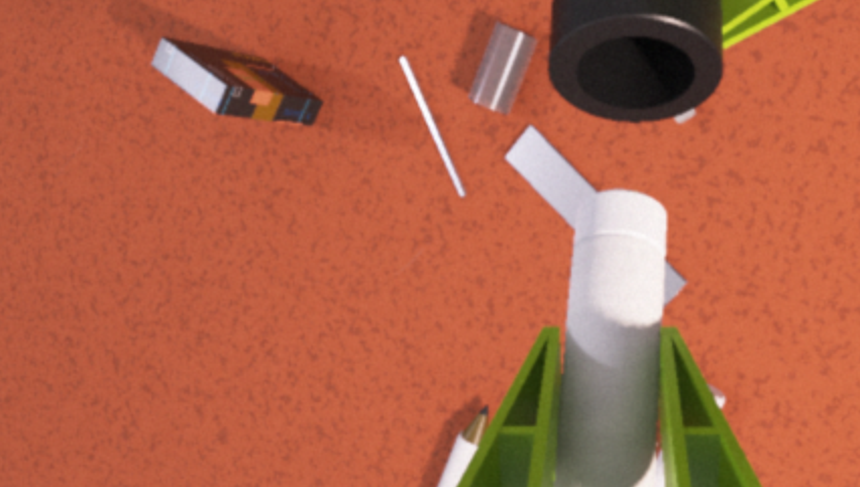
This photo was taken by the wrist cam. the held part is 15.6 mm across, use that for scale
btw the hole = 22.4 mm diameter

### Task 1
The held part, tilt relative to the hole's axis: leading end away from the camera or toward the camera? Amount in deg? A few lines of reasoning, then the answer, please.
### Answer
If it were straight, the held part would be seen about 62° from end-on
It's seen about 58° from end-on
Its tail end leans 62 - 58 = 4° toward the camera, so its leading end points away from the camera
So: Away, 4°
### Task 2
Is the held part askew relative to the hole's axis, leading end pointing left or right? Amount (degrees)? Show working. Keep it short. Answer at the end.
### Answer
Leading end at [621, 210]
30 mm back along its center line: [610, 370]
If it were straight, that would be at [618, 375]
The difference has a component of 7.6 px left
At about 6.22 px/mm, that's 7.6 / 6.22 = 1.2 mm
Its tail end leans asin(1.2 / 30) = 2° that way, so its leading end points right
So: Right, 2°
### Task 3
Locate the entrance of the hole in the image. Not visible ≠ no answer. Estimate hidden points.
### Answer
[635, 74]
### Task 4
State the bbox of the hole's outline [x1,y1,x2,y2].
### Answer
[576, 36, 695, 108]
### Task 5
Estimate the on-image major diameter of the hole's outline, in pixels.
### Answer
119 px
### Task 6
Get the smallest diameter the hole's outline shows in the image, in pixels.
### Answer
73 px
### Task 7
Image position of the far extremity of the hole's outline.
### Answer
[634, 109]
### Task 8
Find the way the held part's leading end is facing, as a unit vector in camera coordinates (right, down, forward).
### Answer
[0.07, -0.89, 0.45]
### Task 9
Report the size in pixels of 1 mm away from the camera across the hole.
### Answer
3.3
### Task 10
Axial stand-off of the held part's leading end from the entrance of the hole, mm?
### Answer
28.8 mm
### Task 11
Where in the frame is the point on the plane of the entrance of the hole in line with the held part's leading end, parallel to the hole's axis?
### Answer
[624, 74]
